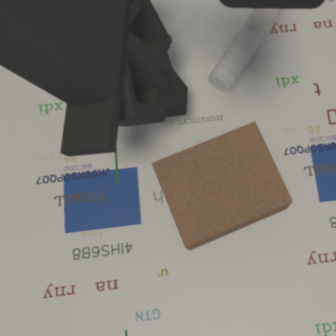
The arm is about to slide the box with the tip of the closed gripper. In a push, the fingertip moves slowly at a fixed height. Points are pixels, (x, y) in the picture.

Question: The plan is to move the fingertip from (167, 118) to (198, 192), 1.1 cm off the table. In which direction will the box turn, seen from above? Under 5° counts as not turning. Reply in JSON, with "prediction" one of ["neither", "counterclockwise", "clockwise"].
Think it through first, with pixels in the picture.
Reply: In the picture, it goes mostly down.
The center of mass is at (222, 187).
The push's line passes left of the center of mass.
Pushing down, left of the center of mass, turns it counterclockwise.
Answer: {"prediction": "counterclockwise"}
